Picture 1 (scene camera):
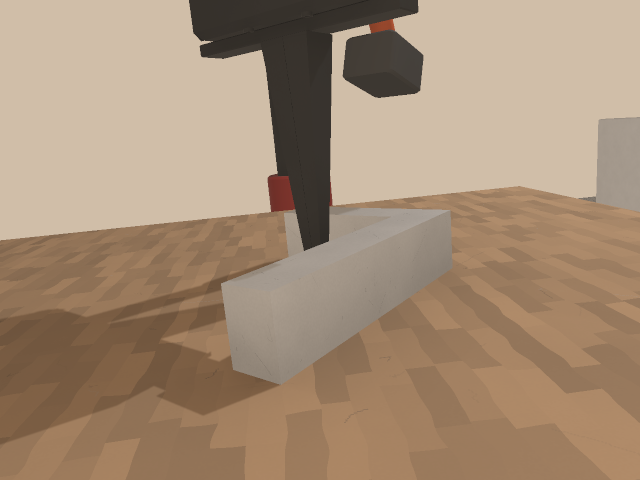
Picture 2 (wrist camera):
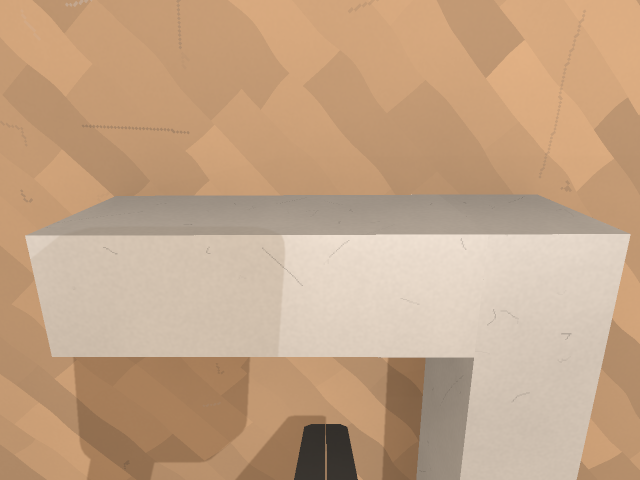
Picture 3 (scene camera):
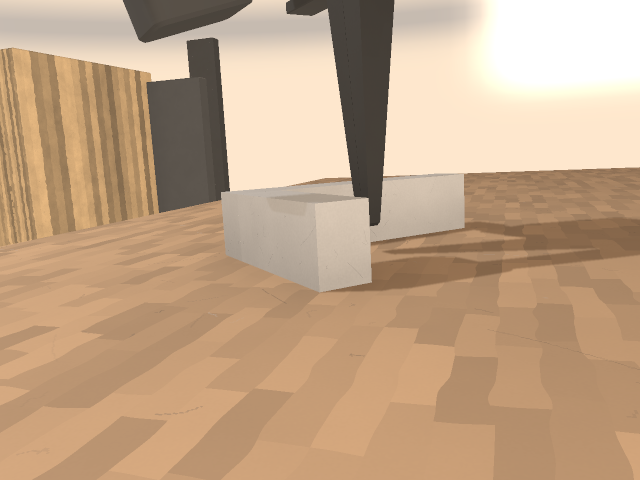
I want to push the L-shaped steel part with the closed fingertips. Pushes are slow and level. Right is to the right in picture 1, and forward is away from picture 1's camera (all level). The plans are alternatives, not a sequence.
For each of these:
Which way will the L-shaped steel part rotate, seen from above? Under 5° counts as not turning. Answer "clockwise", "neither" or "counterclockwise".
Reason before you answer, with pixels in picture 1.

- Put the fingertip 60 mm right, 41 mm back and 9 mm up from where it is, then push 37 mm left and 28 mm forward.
Center of mass: [356, 258]
Path: [457, 255] to [363, 247]
Looking along the push, its line passes 2 mm left of the center of mass.
That leaves almost no lever to turn it.
Answer: neither

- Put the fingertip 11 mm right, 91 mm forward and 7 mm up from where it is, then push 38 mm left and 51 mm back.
Center of mass: [356, 258]
Path: [332, 216] to [268, 237]
Looking along the push, its line passes 67 mm right of the center of mass.
Pushing on the right turns it counterclockwise.
Answer: counterclockwise

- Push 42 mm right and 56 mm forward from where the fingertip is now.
Center of mass: [356, 258]
Path: [317, 262] to [386, 232]
Looking along the push, its line passes 20 mm left of the center of mass.
Pushing on the left turns it clockwise.
Answer: clockwise

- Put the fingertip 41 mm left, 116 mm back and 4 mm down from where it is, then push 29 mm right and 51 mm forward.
Center of mass: [356, 258]
Path: [171, 398] to [285, 321]
Looking along the push, its line passes 1 mm right of the center of mass.
That leaves almost no lever to turn it.
Answer: neither

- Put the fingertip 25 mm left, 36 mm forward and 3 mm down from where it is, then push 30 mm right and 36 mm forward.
Center of mass: [356, 258]
Path: [274, 255] to [326, 237]
Looking along the push, its line passes 62 mm left of the center of mass.
Pushing on the left turns it clockwise.
Answer: clockwise

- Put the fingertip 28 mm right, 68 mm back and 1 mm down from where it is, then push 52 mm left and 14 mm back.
Center of mass: [356, 258]
Path: [392, 308] to [246, 335]
Looking along the push, its line passes 61 mm left of the center of mass.
Pushing on the left turns it clockwise.
Answer: clockwise

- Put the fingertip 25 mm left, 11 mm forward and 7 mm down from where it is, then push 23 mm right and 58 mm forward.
Center of mass: [356, 258]
Path: [271, 273] to [315, 244]
Looking along the push, its line passes 48 mm left of the center of mass.
Pushing on the left turns it clockwise.
Answer: clockwise

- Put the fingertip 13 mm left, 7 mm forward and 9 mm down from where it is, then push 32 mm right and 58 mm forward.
Center of mass: [356, 258]
Path: [294, 277] to [350, 246]
Looking along the push, its line passes 35 mm left of the center of mass.
Pushing on the left turns it clockwise.
Answer: clockwise
